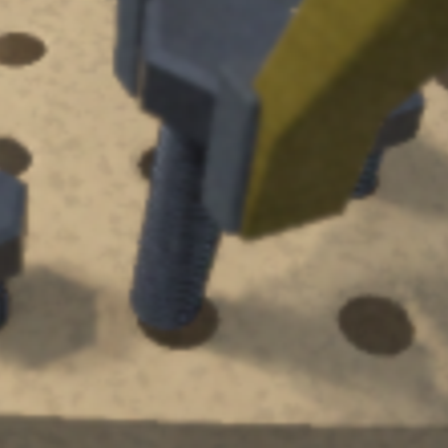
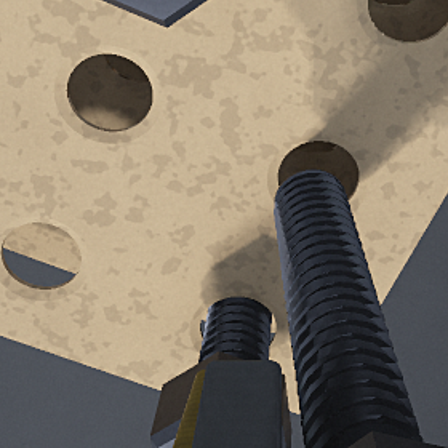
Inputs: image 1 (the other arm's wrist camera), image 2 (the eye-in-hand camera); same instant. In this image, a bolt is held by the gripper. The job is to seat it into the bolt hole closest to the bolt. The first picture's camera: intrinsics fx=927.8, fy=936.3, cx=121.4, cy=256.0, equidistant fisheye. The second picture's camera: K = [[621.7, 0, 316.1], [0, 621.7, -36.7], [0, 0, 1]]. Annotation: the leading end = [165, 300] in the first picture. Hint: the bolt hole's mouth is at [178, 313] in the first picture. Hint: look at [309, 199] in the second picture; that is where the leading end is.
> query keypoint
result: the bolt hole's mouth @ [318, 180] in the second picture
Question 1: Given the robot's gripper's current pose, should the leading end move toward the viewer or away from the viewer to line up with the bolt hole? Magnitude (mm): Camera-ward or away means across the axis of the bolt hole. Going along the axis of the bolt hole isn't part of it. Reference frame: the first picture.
Toward, 0.3 mm
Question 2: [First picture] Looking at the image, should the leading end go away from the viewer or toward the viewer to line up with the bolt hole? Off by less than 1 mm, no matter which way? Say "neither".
neither
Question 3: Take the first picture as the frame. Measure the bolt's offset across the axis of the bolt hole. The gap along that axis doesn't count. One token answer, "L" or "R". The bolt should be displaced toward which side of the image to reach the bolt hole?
R
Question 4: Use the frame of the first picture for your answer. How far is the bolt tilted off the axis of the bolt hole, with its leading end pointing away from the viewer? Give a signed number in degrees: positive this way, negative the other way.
6
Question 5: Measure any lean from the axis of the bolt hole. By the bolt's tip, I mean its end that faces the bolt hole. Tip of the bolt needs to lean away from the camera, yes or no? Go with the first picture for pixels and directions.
No
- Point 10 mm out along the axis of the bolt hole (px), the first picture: [184, 272]
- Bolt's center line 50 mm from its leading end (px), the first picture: [220, 65]
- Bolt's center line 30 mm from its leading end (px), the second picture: [344, 361]
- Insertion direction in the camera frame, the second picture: [-0.02, -0.26, 0.97]
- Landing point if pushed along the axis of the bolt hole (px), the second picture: [309, 189]
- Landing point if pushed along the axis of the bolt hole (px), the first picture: [164, 310]
